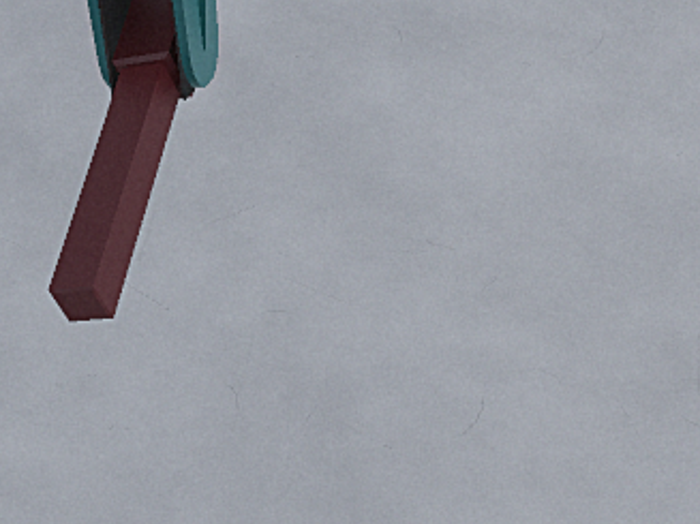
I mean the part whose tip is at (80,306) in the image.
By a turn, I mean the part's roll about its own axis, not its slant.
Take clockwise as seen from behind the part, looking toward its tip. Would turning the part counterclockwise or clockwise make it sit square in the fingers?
Counterclockwise
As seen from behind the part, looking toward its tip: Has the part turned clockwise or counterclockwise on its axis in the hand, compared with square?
Clockwise
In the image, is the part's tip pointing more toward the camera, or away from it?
Toward
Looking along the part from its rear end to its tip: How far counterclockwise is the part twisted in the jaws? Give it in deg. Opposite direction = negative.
-9
